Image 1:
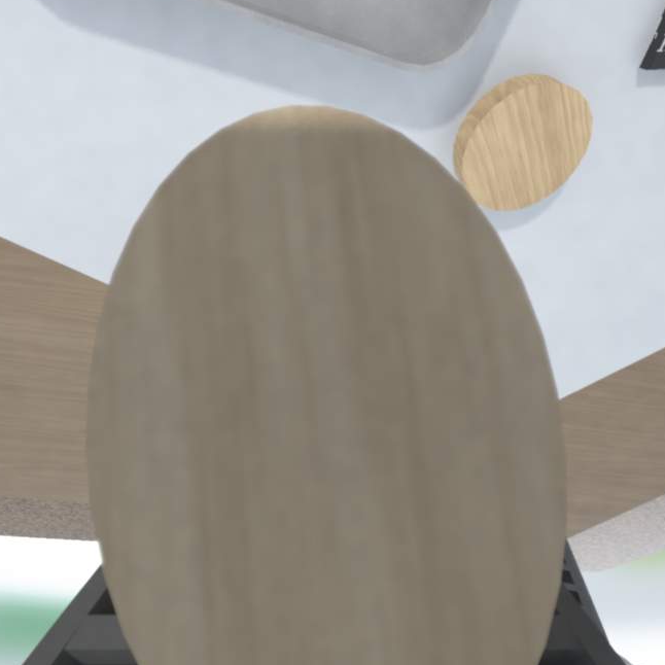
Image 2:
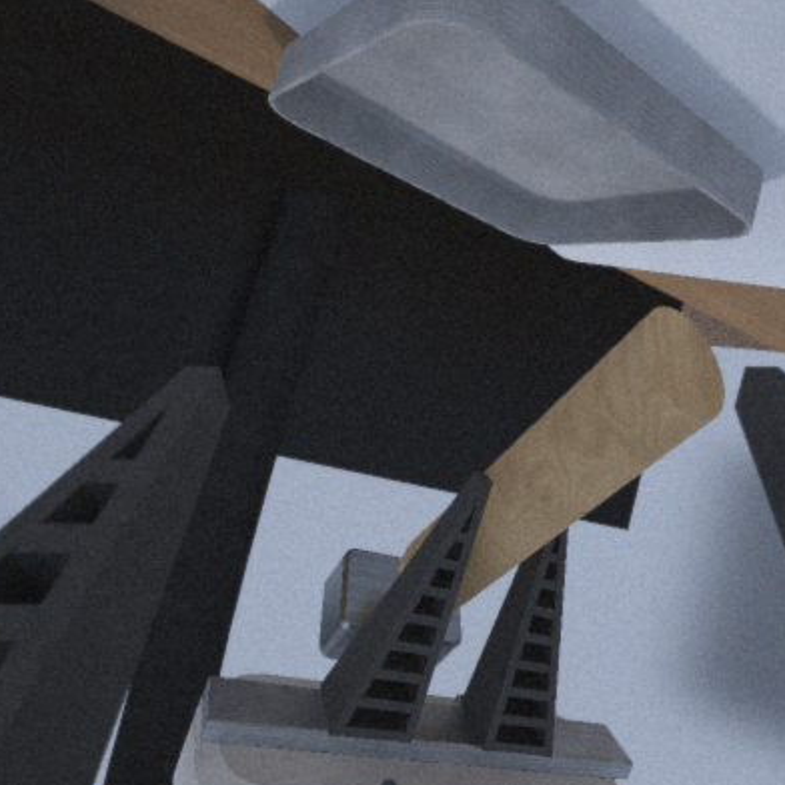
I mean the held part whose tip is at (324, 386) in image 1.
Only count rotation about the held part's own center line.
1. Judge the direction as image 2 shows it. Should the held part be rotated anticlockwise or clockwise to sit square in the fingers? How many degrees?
6° anticlockwise
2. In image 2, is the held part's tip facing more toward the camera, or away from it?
Toward
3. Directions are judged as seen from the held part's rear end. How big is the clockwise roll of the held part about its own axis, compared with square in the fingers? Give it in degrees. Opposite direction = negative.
-6
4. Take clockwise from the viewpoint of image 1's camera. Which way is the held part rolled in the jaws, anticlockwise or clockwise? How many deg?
6° anticlockwise
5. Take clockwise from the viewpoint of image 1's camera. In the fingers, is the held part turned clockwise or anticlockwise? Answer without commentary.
Anticlockwise
